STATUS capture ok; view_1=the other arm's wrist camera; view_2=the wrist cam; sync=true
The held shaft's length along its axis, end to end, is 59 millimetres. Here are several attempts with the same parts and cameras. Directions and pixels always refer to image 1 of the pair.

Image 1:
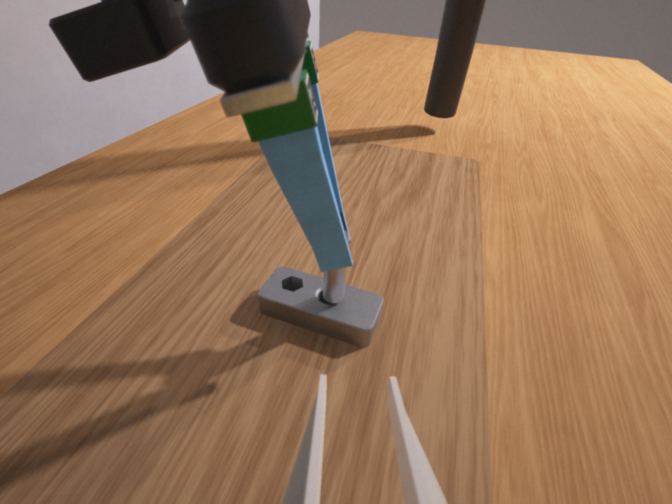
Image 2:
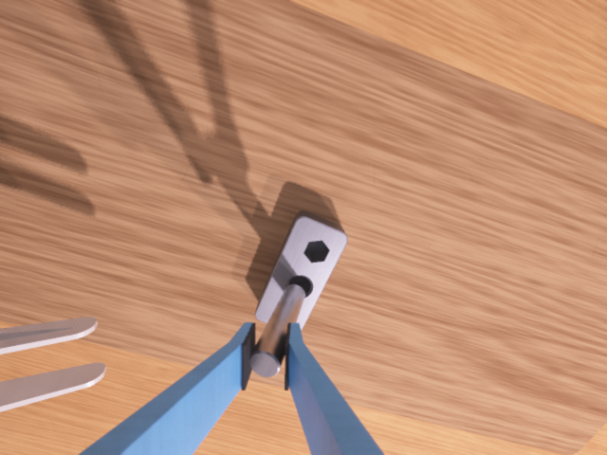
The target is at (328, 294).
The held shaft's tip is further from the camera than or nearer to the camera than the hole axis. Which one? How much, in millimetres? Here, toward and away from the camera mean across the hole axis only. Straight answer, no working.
nearer, 3 mm

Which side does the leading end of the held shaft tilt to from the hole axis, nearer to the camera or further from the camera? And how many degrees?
further, 12°

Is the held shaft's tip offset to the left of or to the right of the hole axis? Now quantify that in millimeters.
right, 3 mm
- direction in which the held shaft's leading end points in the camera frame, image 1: [-0.04, 0.65, 0.76]

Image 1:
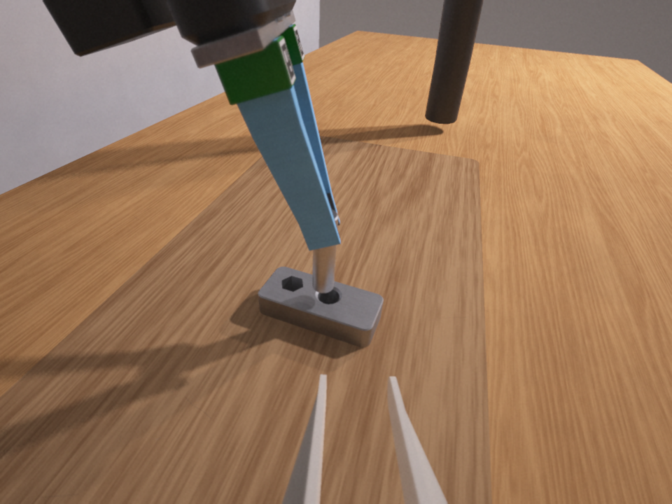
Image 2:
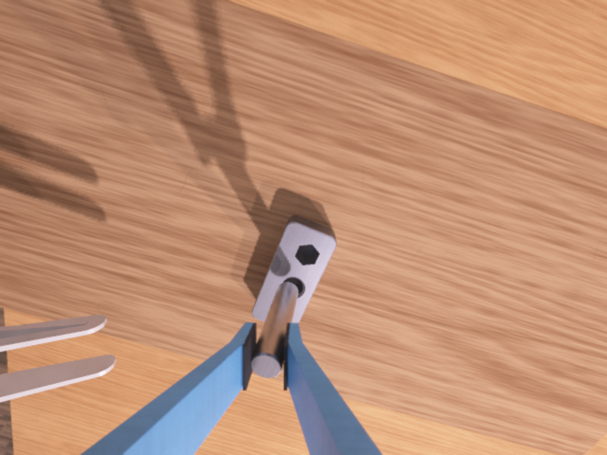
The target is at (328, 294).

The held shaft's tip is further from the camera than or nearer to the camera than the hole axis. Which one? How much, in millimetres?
nearer, 2 mm

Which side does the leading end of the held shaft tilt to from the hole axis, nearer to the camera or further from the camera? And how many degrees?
further, 3°

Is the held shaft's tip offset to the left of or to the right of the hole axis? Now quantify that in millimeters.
left, 4 mm
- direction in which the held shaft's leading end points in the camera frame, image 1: [-0.05, 0.76, 0.65]

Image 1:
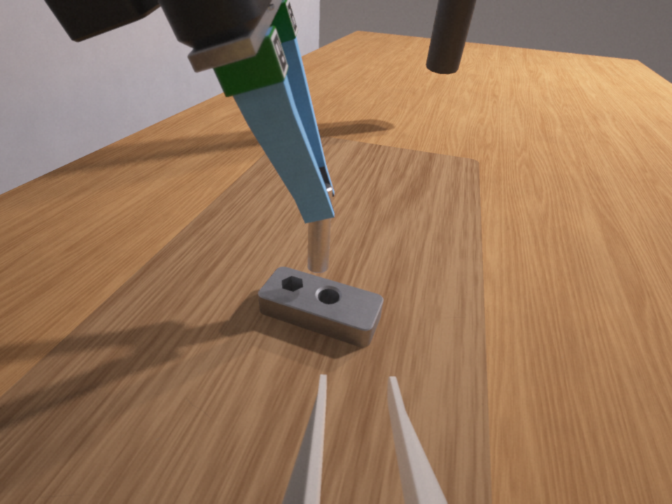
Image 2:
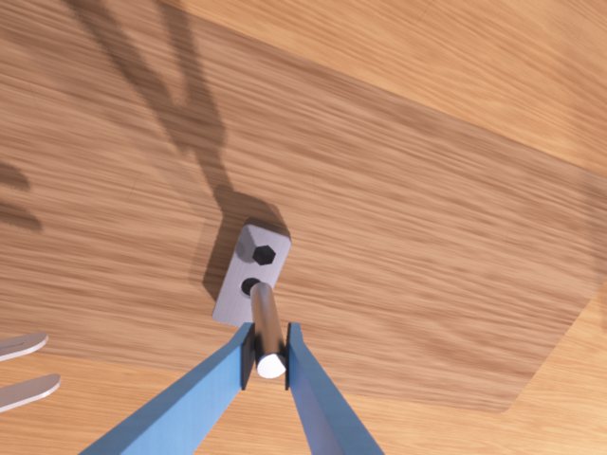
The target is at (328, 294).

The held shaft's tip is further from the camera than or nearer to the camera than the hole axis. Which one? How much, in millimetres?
further, 9 mm

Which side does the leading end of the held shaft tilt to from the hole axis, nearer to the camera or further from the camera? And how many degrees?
nearer, 9°

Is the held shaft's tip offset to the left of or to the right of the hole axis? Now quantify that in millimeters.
left, 8 mm
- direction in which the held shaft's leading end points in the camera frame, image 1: [-0.05, 0.87, 0.48]

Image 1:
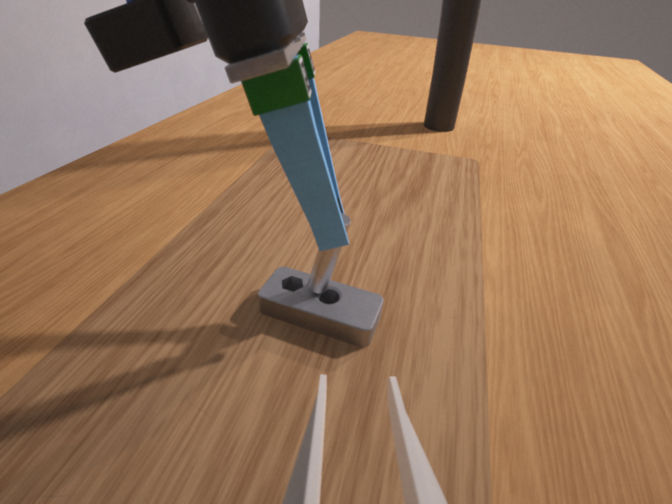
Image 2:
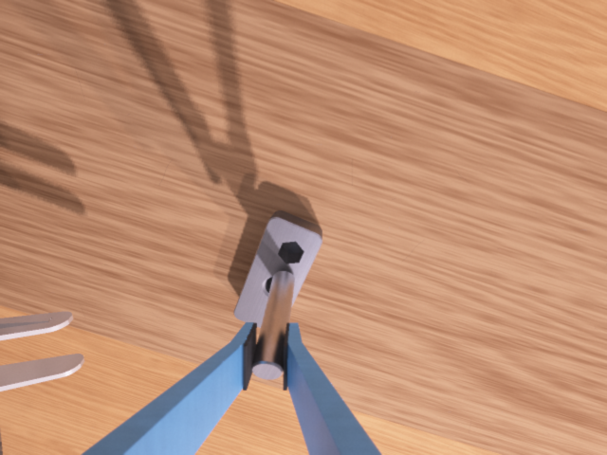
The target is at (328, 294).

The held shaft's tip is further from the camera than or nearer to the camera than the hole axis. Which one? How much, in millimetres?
further, 6 mm

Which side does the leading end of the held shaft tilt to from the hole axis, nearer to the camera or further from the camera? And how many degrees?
nearer, 1°

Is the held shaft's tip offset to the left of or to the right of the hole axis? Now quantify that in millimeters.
left, 8 mm
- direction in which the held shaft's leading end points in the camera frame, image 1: [-0.27, 0.77, 0.57]

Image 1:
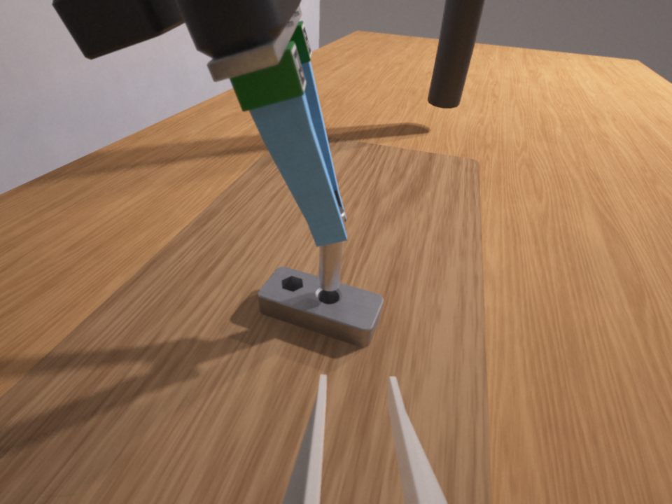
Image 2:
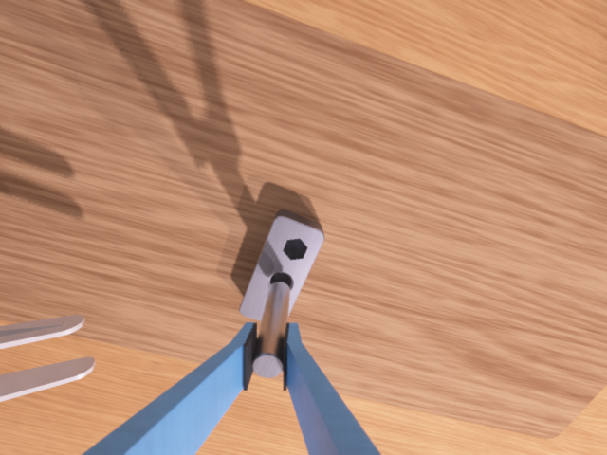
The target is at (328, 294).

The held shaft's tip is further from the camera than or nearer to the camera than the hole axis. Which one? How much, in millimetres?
0 mm

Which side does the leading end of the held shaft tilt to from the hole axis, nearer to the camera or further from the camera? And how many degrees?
0°

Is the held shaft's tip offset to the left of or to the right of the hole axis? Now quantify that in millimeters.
0 mm
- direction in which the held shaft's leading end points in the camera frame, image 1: [-0.05, 0.79, 0.61]

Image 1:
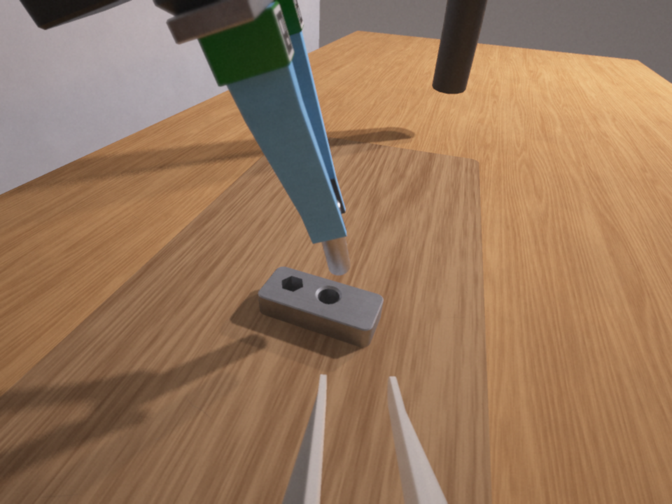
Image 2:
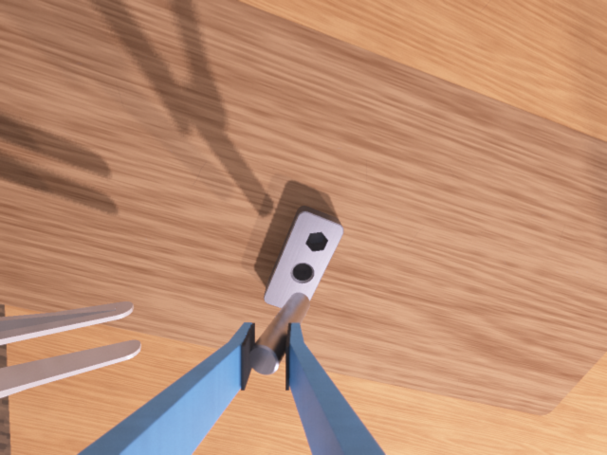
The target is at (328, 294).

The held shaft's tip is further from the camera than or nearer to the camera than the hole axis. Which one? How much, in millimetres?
nearer, 2 mm

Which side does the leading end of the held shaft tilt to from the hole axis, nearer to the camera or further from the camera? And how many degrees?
further, 18°

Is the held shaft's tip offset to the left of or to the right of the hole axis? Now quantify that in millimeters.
right, 6 mm
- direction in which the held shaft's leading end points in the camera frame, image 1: [0.13, 0.57, 0.81]
